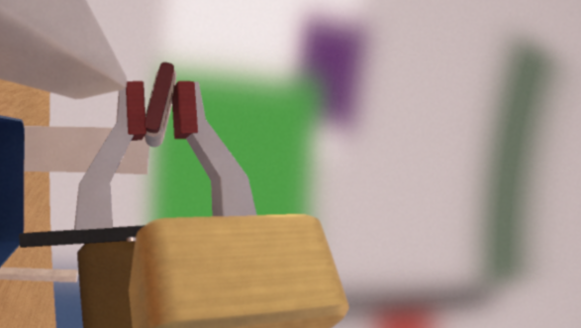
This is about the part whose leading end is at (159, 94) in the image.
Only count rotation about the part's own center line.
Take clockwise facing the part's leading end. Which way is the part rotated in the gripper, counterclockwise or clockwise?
Clockwise
